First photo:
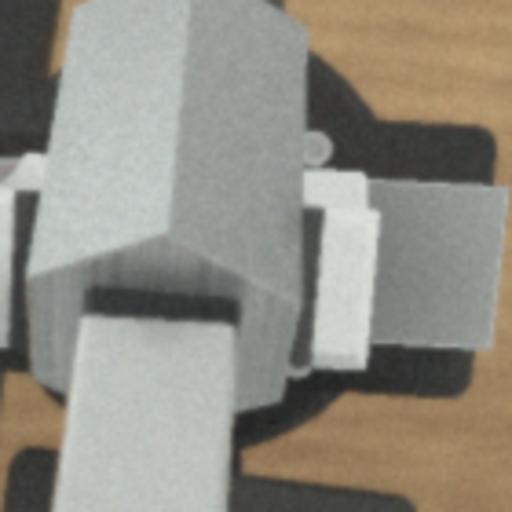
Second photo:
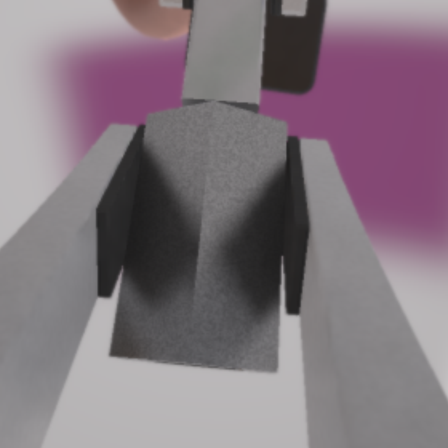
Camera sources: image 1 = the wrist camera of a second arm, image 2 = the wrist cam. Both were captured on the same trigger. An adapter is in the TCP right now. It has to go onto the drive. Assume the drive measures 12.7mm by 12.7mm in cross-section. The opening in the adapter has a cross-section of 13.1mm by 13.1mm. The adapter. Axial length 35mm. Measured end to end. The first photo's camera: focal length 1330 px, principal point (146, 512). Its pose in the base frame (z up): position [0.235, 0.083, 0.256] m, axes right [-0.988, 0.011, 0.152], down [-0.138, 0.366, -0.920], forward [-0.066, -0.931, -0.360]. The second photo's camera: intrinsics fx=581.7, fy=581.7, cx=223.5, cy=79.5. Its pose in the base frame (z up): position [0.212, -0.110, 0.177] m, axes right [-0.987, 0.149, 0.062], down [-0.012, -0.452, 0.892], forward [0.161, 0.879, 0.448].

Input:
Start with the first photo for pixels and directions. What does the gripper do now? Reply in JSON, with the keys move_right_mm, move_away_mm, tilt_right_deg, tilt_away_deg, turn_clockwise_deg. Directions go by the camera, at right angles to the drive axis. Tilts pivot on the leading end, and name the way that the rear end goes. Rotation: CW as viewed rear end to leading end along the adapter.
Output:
{"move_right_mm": 0.0, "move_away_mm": 0.0, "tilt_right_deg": 0, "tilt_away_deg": 0, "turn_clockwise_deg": 2}
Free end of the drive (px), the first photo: (156, 371)
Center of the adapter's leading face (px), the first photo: (159, 344)
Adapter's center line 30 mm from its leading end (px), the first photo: (182, 109)
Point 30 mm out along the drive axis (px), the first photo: (180, 129)
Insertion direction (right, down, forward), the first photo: [-0.08, 0.83, -0.55]
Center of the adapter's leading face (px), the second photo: (219, 132)
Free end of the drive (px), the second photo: (220, 116)
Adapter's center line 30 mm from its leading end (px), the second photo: (200, 324)
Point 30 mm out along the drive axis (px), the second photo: (202, 302)
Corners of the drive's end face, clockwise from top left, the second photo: (181, 97), (259, 103), (256, 133), (186, 128)
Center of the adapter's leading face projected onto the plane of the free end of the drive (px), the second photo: (220, 116)
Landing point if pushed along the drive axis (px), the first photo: (156, 371)
